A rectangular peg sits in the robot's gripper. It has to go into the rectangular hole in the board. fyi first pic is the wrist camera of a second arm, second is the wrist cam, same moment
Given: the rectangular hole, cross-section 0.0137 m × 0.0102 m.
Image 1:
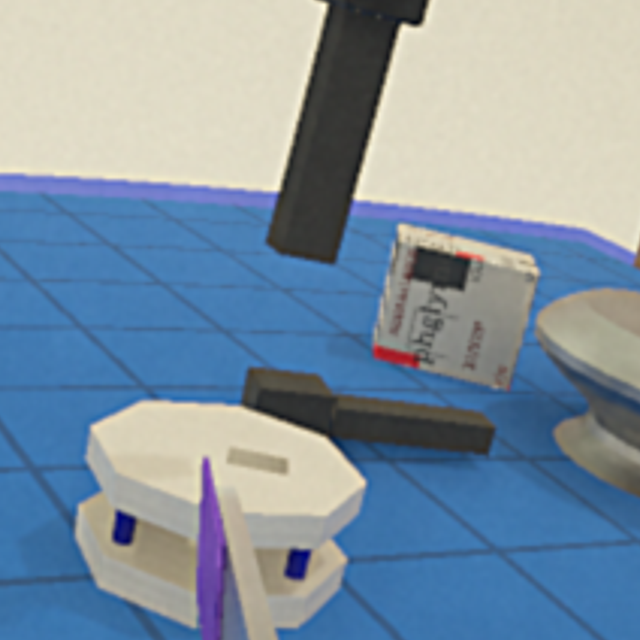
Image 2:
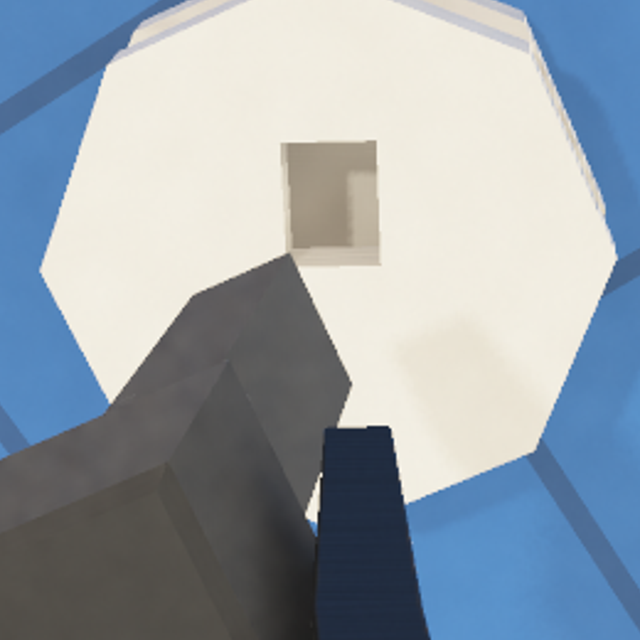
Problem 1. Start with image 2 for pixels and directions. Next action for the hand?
Swing the rectangular peg's tail end 3 deg to the right and 4 deg toward the bottom of the picture, pivoting on its tip. Roll it 23 deg clockwise, as seen from its tail end. Move the rectangular peg 0.0024 m to the right. Then slide it straight in.
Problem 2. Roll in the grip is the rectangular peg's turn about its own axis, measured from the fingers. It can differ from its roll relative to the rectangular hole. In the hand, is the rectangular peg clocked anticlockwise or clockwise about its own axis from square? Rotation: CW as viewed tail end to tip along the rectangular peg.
Anticlockwise
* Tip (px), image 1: (299, 254)
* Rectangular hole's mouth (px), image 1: (257, 460)
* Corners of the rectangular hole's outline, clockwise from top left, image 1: (229, 446), (288, 458), (287, 476), (226, 463)
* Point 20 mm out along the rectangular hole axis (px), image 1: (275, 376)
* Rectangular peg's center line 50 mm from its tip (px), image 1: (361, 25)
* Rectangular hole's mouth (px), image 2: (331, 204)
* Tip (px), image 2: (273, 339)
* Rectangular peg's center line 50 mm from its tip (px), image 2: (174, 522)
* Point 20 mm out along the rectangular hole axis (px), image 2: (319, 255)
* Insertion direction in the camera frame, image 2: [0.01, -0.36, 0.93]
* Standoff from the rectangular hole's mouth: 0.0470 m
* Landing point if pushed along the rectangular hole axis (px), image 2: (308, 205)
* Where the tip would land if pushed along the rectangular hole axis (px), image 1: (258, 456)
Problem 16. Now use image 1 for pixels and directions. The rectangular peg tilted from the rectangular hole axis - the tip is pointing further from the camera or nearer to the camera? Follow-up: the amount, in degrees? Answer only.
Nearer, 3 deg
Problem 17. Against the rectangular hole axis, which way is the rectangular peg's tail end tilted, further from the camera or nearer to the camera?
Further
